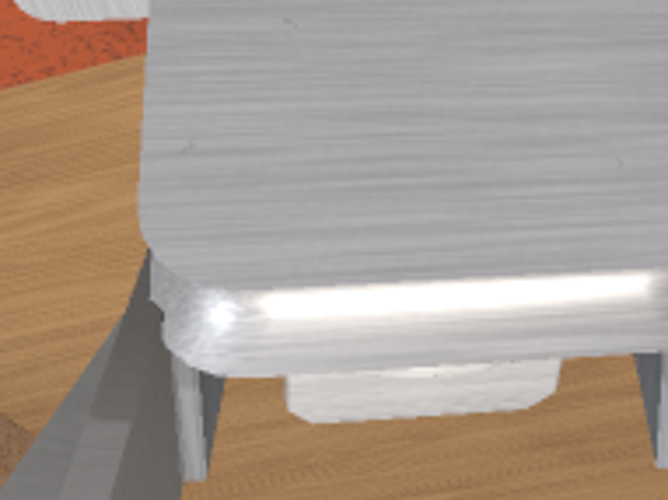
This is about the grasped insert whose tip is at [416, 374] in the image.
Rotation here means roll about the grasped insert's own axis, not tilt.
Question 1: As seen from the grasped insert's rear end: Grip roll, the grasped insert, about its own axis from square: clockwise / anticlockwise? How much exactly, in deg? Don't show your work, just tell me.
anticlockwise, 4.7°
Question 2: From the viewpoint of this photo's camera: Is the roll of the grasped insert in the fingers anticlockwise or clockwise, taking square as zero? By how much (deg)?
anticlockwise, 4.7°
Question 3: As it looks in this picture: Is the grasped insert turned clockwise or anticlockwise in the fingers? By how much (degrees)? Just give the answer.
anticlockwise, 4.7°
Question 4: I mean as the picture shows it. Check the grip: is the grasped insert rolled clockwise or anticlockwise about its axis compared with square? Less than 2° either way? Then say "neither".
anticlockwise
